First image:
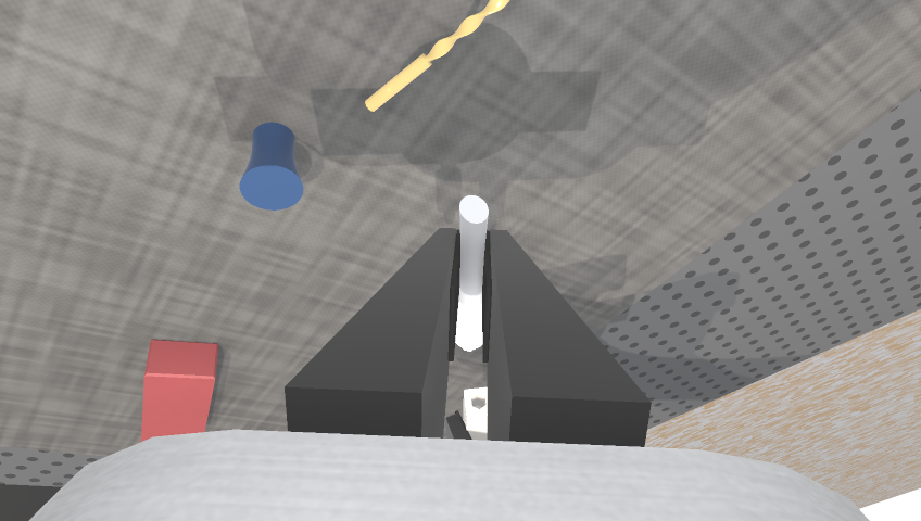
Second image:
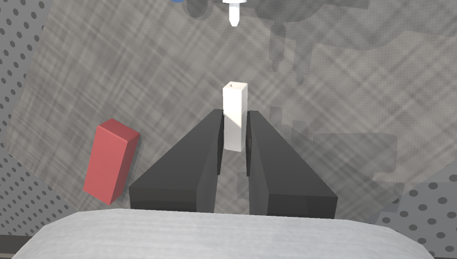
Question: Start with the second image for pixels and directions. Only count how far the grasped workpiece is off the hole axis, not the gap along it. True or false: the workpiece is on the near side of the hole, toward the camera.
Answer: False
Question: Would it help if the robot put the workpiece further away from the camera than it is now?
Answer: No
